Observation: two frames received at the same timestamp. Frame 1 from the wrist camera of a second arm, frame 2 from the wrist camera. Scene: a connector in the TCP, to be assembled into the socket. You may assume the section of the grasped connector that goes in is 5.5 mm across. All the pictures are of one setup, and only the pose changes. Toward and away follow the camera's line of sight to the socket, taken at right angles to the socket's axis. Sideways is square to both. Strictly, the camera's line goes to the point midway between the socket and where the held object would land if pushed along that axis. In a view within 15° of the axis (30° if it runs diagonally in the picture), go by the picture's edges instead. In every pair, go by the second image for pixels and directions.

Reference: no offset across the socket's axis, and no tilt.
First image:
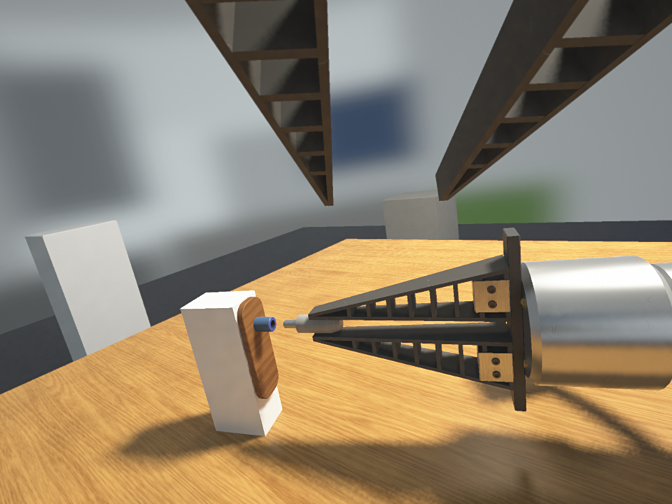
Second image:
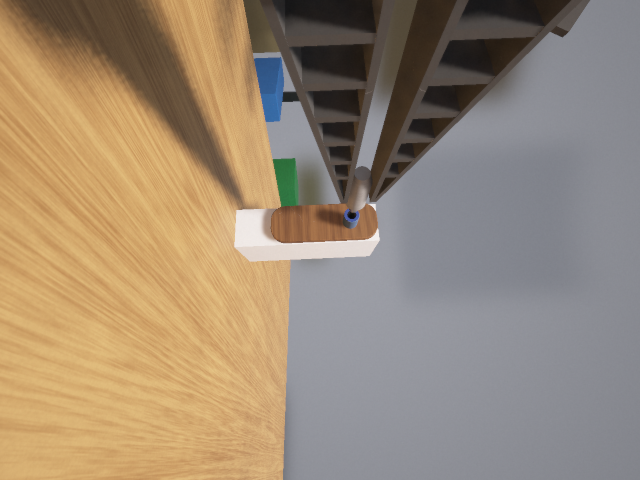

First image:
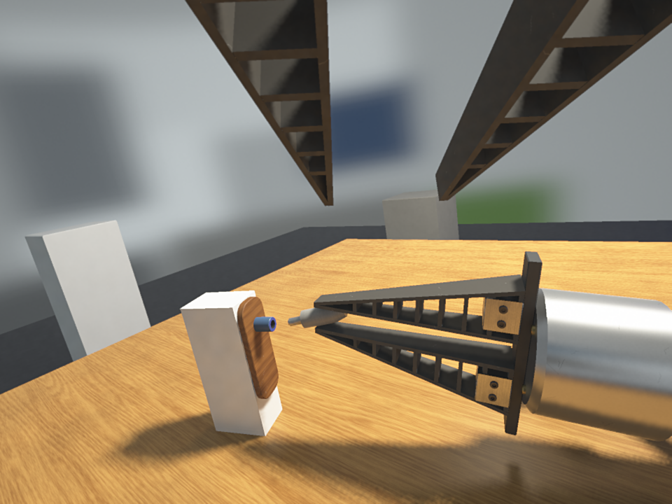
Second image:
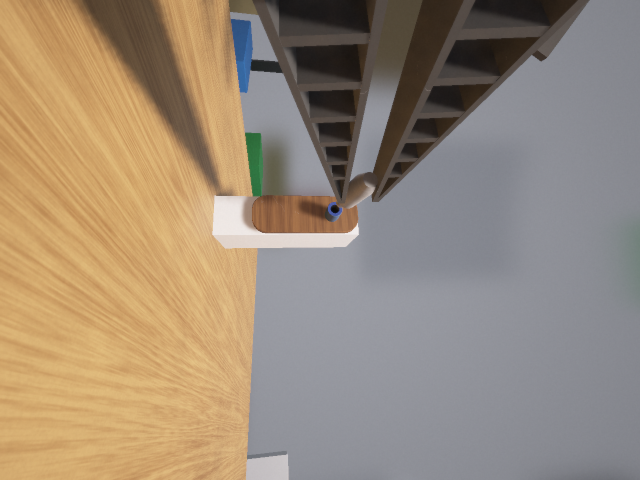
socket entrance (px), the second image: (335, 209)
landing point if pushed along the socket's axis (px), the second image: (336, 210)
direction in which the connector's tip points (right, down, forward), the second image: [-0.29, 0.16, 0.94]
